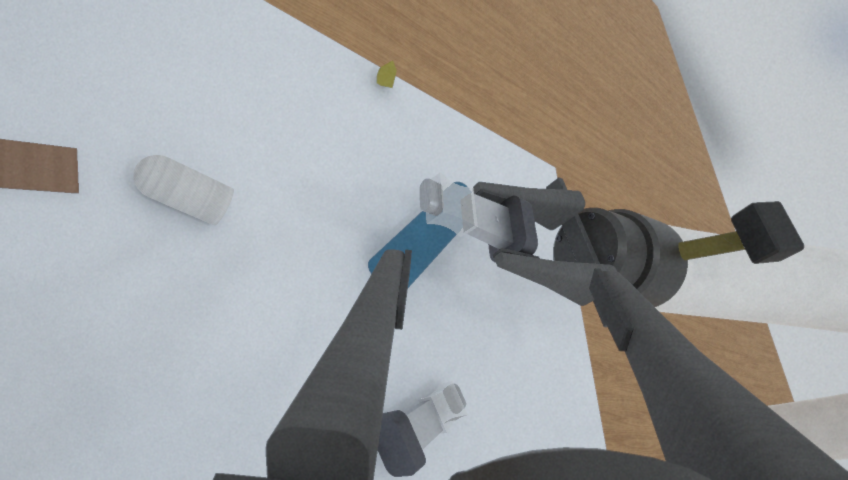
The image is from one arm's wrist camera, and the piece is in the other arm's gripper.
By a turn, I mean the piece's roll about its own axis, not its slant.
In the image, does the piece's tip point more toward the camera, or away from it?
toward
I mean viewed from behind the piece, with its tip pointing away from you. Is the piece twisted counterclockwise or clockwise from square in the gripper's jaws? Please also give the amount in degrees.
6° counterclockwise
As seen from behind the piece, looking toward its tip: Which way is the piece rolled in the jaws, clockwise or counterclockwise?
counterclockwise
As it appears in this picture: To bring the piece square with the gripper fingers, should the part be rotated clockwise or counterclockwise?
counterclockwise
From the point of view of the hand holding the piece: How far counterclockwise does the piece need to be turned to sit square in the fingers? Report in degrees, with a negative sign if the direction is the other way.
-6
